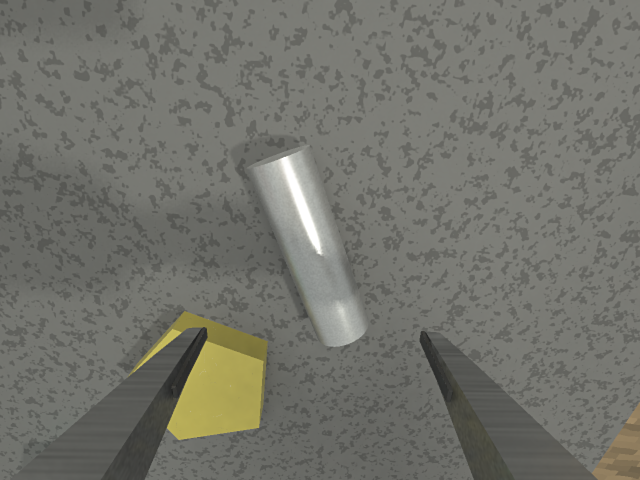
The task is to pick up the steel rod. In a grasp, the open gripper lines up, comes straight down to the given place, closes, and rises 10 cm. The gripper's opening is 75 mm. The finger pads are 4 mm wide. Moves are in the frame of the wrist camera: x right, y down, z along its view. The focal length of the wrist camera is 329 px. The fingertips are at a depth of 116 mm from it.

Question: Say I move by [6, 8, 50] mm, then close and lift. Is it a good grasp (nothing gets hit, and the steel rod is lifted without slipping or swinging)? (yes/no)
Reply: no

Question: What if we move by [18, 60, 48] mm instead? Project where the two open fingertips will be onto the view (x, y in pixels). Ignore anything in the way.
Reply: [276, 426] and [425, 428]

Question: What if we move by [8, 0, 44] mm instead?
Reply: [254, 306] and [408, 309]

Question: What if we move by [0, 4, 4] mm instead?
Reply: [211, 338] and [416, 342]

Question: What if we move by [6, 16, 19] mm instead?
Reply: [238, 358] and [420, 361]

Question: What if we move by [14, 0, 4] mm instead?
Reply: [248, 329] and [453, 332]

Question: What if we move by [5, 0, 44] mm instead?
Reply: [248, 306] and [402, 309]

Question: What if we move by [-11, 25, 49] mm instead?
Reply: [218, 355] and [368, 357]
